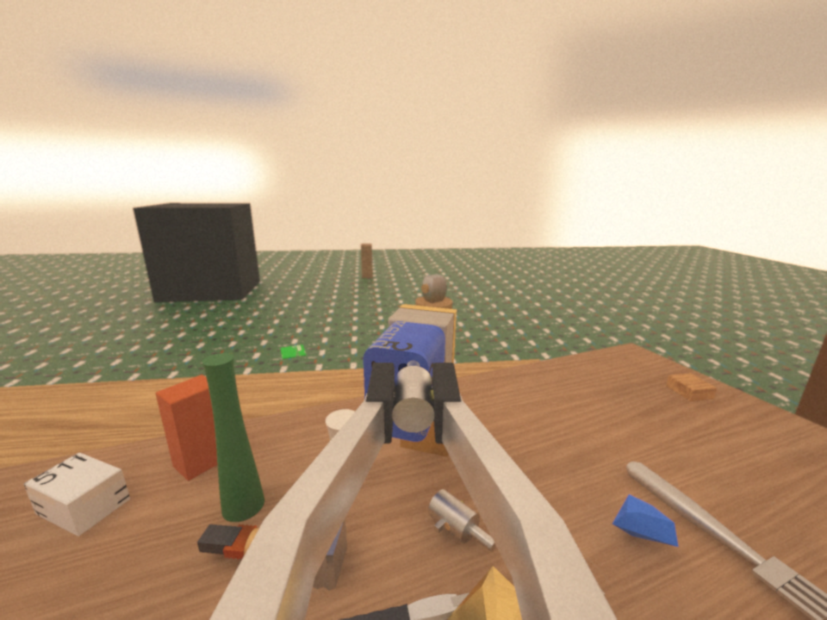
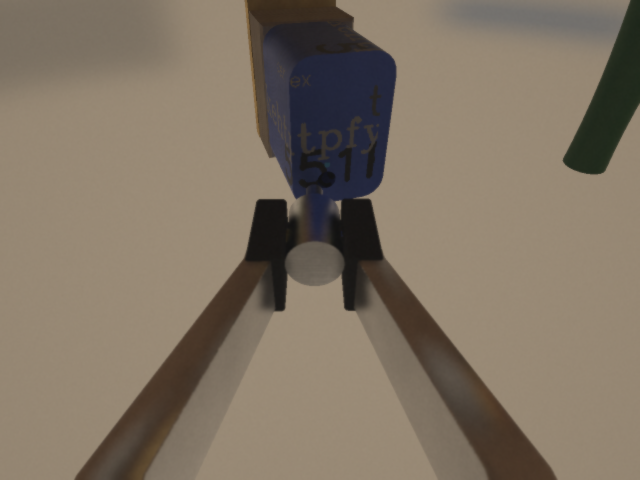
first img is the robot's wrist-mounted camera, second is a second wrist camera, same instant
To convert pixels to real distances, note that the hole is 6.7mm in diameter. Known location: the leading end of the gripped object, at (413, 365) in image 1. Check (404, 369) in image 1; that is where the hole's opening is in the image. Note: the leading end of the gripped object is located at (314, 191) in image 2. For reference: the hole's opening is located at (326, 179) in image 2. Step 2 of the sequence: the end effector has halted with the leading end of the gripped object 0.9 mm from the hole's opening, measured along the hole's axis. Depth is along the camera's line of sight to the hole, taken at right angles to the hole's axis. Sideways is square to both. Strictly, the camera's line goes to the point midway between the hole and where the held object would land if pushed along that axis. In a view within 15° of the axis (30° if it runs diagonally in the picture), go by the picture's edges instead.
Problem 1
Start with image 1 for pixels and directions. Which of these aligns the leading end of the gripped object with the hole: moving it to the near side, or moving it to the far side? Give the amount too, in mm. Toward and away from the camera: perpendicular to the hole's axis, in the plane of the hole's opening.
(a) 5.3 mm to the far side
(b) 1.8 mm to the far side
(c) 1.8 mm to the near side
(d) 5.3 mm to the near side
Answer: a
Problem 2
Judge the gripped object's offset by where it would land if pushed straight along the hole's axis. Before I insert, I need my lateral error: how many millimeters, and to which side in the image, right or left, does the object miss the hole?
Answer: 2.6 mm, right
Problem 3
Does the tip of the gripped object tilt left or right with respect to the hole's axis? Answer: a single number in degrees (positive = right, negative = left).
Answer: -16
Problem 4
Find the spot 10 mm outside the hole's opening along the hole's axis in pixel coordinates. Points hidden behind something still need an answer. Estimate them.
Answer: (397, 378)
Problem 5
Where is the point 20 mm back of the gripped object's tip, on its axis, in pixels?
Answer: (413, 388)
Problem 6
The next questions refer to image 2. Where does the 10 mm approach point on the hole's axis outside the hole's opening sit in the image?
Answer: (335, 195)
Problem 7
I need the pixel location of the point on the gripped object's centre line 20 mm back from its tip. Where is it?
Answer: (314, 224)
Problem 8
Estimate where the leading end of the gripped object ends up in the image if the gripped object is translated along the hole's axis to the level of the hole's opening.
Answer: (313, 189)
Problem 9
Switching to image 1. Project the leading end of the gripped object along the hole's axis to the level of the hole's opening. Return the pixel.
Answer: (413, 364)
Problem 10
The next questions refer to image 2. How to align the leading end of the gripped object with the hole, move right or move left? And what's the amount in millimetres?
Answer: 5.8 mm right
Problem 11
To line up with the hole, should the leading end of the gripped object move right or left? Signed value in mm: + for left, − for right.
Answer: -5.8
